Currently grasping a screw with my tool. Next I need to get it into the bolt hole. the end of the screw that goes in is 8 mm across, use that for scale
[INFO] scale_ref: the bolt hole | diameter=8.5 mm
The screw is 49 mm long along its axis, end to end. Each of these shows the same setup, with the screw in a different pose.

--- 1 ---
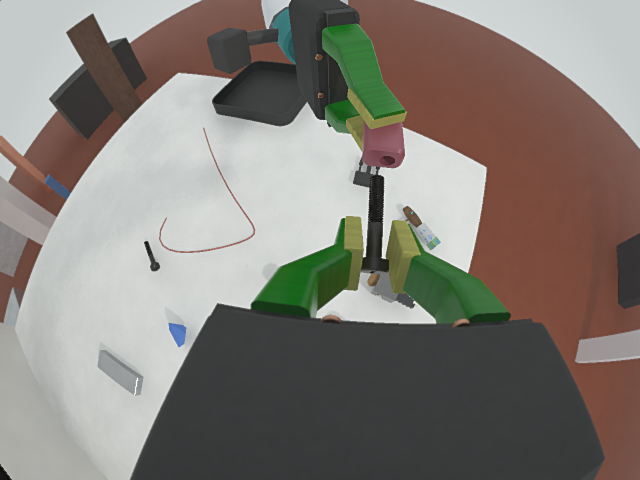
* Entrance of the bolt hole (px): x=387, y=160

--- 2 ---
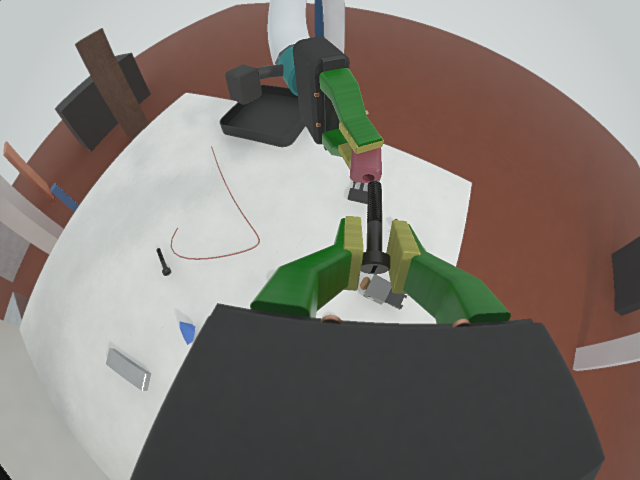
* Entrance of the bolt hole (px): x=368, y=177

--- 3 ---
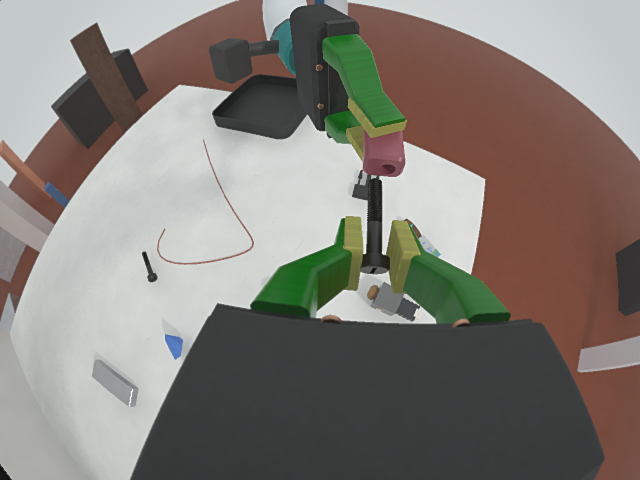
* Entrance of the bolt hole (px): x=387, y=169

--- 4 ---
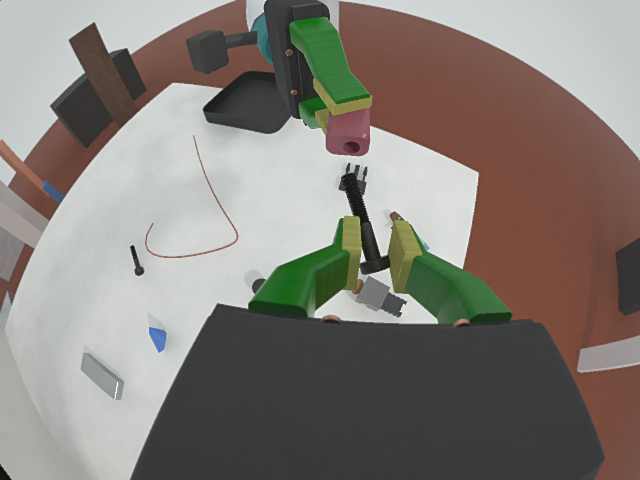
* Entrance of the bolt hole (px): x=351, y=147

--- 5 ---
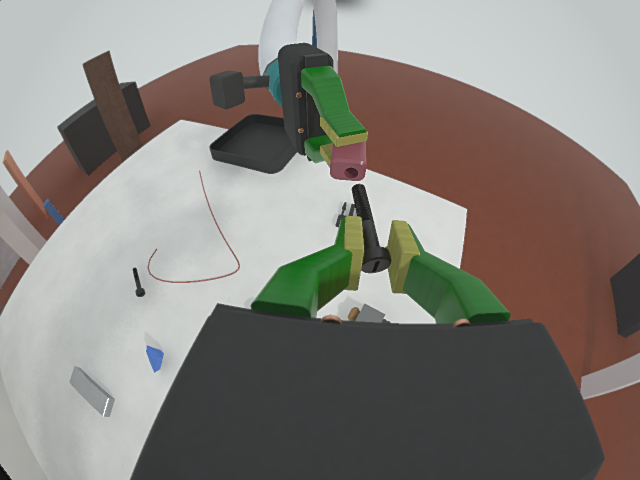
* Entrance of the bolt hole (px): x=351, y=173

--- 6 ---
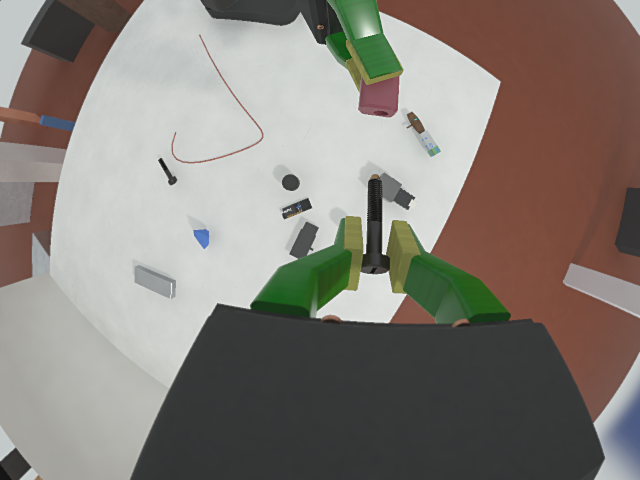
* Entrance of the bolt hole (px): x=380, y=113

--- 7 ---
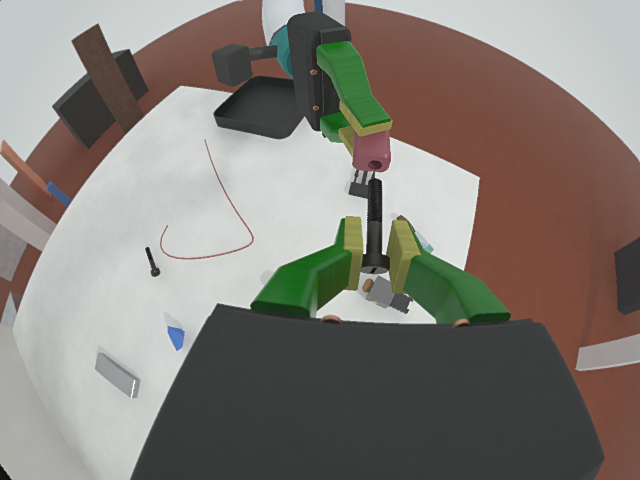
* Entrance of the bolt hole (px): x=374, y=165

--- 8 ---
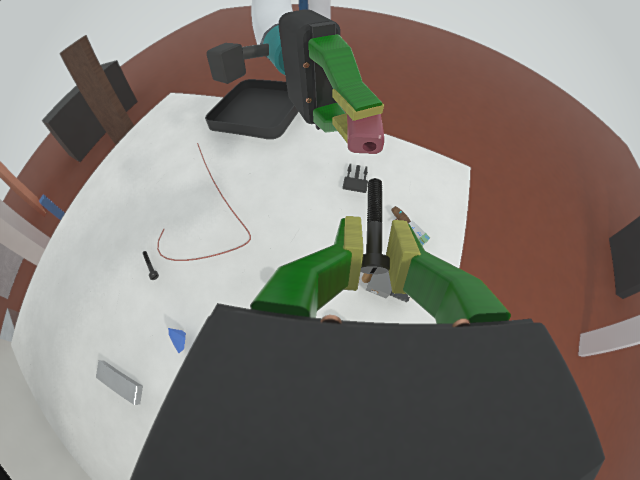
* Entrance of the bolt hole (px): x=369, y=146
